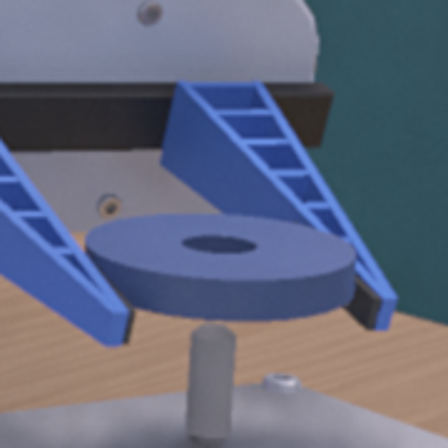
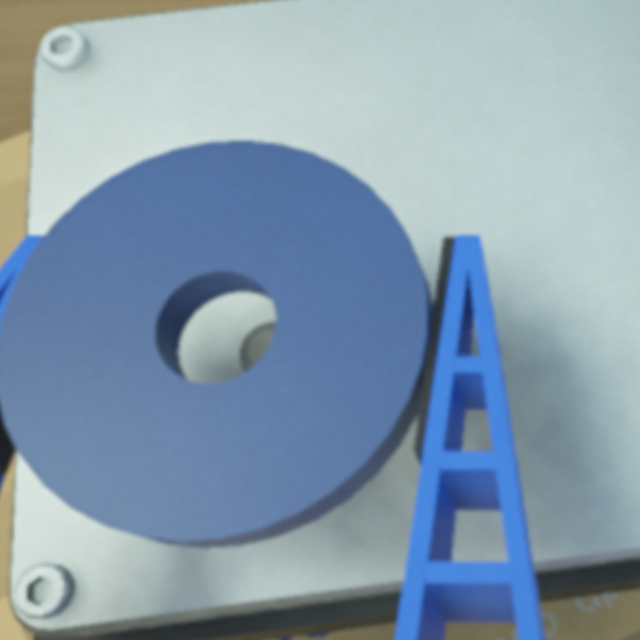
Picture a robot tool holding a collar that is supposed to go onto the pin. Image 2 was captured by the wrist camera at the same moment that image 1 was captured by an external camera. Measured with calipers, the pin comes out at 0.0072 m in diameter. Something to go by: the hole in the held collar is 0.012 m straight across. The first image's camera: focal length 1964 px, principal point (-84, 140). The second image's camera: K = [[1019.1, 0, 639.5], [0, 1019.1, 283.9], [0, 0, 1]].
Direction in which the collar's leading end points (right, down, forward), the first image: [-0.02, 0.98, 0.19]
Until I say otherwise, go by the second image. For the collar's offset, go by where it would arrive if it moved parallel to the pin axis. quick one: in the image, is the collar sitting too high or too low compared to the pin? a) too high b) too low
b
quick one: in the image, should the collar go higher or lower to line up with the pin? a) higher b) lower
a
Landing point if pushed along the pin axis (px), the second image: (257, 358)
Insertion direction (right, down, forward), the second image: [0.00, 0.30, 0.95]
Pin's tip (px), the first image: (214, 325)
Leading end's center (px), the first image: (217, 284)
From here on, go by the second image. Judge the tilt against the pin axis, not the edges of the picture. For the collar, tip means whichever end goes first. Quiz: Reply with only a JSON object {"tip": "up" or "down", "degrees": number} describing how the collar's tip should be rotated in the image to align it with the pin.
{"tip": "up", "degrees": 3}
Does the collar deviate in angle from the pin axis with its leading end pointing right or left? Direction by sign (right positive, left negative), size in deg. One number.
-3
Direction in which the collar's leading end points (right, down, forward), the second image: [-0.04, 0.35, 0.94]
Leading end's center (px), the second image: (236, 345)
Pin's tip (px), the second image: (266, 348)
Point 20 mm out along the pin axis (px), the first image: (221, 201)
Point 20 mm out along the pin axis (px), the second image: (192, 298)
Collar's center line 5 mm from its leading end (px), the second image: (220, 330)
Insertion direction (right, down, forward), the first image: [-0.04, 0.99, 0.13]
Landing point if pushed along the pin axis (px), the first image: (214, 323)
